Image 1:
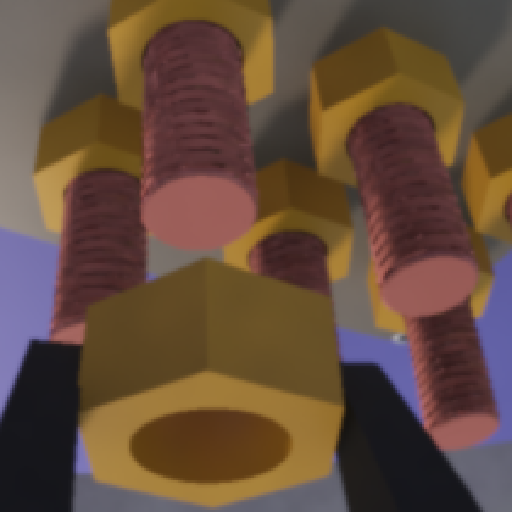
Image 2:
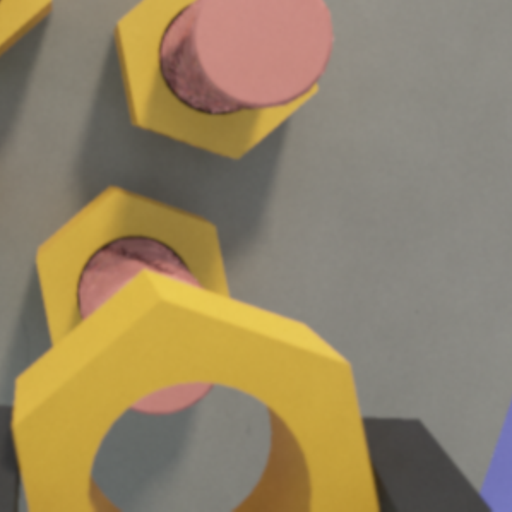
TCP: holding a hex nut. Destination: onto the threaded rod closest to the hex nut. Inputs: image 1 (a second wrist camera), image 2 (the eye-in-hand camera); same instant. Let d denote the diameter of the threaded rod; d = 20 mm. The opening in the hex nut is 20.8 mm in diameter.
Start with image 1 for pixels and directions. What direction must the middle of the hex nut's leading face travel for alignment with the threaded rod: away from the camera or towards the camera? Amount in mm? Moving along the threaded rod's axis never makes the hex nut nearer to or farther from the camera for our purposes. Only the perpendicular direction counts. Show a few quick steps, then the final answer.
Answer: Image 1: leading end at [210, 341], threaded rod at [199, 215]
Image 2: leading end at [175, 433], threaded rod at [156, 345]
Let g be the gap along the axis, d the offset away from image 1's camera, and s the offset to the right in image 1
s ≈ 1.0 mm
In image 1 it looks 17.8 mm out along the axis: 0.74 g + 0.67 d = 17.8
In image 2 it looks 9.5 mm out along the axis: 0.23 g - 0.95 d - 0.21 s = 9.5
Solving: g = 27.3 mm, d = -3.6 mm
=> 3.6 mm away
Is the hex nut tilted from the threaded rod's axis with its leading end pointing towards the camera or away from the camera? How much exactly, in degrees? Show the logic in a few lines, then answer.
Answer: Leading end at [210, 341]
10 mm back along its center line: [210, 402]
If it were straight, that would be at [212, 403]
The difference has a component of 1.0 px towards the camera
At about 3.67 px/mm, that's 1.0 / 3.67 = 0.3 mm
Its rear end leans asin(0.3 / 10) = 2° that way, so its leading end points away from the camera
=> 2 degrees away
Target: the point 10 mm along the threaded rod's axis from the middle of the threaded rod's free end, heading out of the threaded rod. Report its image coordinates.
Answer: [201, 262]
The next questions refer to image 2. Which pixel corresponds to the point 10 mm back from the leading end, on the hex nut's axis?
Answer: [188, 466]
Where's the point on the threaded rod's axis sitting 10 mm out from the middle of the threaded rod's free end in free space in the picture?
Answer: [163, 362]
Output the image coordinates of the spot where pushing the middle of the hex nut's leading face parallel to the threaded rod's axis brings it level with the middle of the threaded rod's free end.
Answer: [154, 373]
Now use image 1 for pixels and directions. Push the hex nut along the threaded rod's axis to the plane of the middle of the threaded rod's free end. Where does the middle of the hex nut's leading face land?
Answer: [205, 199]
